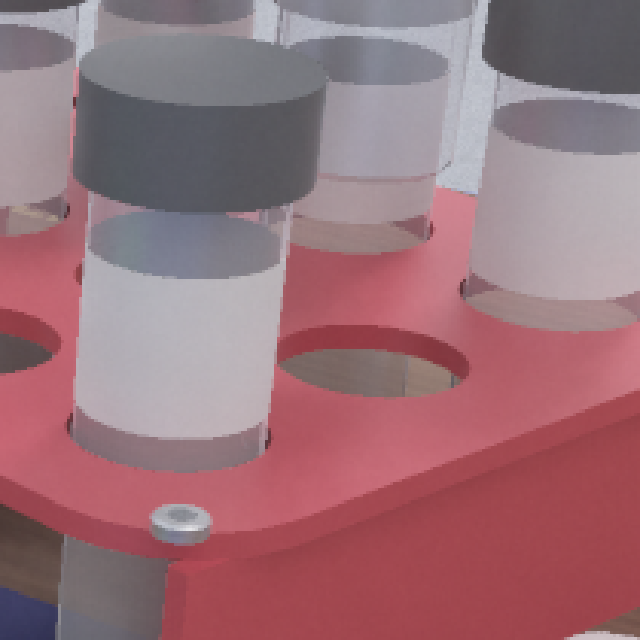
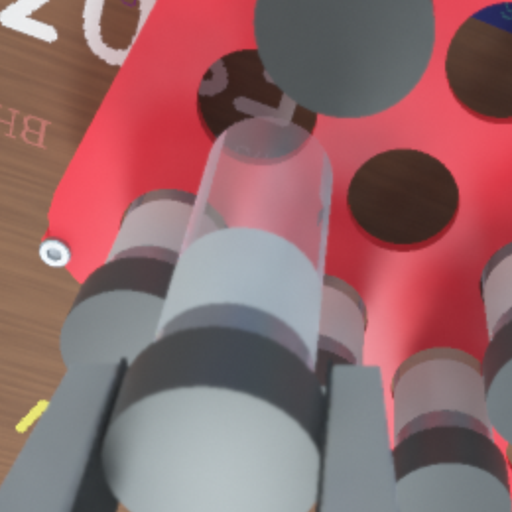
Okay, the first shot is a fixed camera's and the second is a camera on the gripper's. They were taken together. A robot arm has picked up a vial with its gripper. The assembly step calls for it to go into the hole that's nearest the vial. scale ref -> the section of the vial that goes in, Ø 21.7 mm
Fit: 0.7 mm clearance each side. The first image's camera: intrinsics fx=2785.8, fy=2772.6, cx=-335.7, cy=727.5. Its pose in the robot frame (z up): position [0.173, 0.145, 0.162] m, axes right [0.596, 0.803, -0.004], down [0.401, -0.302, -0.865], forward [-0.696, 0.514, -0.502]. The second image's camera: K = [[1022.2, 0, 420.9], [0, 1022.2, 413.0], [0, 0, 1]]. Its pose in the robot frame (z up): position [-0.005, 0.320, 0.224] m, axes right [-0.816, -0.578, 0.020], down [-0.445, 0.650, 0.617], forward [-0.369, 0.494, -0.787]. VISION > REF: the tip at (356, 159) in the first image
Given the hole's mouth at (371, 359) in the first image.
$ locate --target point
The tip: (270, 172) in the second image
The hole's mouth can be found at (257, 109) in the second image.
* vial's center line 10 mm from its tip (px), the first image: (368, 74)
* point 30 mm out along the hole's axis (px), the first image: (403, 115)
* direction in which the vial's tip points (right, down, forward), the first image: [-0.01, 0.89, 0.46]
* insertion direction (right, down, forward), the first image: [0.00, 0.87, 0.50]
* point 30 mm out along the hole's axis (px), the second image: (238, 177)
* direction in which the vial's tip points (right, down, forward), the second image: [-0.02, -0.65, 0.76]
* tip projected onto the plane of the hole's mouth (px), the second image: (282, 120)
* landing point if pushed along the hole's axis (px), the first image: (333, 348)

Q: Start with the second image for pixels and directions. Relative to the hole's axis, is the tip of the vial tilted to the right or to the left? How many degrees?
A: 0.8 degrees left

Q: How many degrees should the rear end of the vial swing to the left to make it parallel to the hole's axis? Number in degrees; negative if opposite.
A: 0.8

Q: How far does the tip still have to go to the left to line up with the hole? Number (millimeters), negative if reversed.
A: 5.1

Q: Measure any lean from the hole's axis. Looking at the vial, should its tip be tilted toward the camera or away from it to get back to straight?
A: away

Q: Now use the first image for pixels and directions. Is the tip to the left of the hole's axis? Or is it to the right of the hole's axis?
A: left

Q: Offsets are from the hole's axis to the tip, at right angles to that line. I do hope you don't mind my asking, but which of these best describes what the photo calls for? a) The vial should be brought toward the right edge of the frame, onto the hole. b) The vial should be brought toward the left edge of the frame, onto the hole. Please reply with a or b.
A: a
